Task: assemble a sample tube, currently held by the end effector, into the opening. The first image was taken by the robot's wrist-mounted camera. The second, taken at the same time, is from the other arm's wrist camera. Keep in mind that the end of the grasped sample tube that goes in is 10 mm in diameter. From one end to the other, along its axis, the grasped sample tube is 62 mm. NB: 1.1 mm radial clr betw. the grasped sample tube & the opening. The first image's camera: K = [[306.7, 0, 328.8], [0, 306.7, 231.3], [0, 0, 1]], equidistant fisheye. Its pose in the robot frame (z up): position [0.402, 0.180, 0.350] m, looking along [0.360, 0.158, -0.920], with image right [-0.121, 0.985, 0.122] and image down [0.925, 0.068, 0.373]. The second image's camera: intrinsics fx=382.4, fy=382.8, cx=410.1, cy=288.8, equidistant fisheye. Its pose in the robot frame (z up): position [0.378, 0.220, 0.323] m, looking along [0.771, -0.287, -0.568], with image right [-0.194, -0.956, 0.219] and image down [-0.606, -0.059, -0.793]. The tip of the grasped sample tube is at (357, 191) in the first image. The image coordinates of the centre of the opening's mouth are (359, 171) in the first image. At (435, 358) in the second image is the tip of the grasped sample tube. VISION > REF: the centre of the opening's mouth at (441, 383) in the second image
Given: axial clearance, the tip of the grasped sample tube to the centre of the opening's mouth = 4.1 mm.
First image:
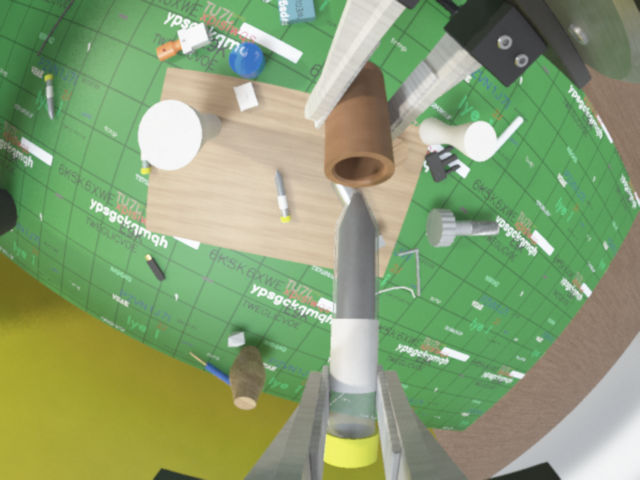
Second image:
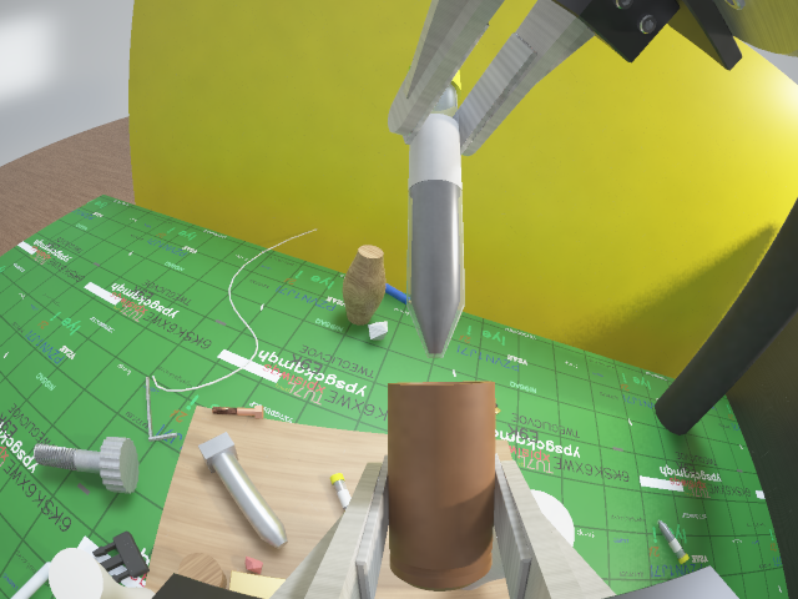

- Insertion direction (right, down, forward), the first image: [0.01, -0.95, 0.33]
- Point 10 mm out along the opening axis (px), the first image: (360, 209)
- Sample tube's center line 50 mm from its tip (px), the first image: (352, 408)
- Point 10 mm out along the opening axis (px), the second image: (440, 321)
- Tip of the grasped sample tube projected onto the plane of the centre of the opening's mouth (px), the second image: (435, 382)
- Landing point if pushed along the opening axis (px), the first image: (356, 176)
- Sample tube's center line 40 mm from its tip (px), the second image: (434, 150)

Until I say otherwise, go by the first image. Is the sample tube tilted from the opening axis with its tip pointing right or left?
Right

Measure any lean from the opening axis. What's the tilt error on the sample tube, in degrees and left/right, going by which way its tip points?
2° right

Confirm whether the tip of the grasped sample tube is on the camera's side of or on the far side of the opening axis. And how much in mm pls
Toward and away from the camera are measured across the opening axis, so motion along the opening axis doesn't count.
Far side, 2.5 mm
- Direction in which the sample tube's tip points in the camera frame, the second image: [-0.02, 0.97, -0.23]

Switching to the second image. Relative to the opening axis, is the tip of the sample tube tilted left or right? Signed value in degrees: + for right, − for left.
-1

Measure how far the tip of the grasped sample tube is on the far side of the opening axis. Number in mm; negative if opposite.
2.4
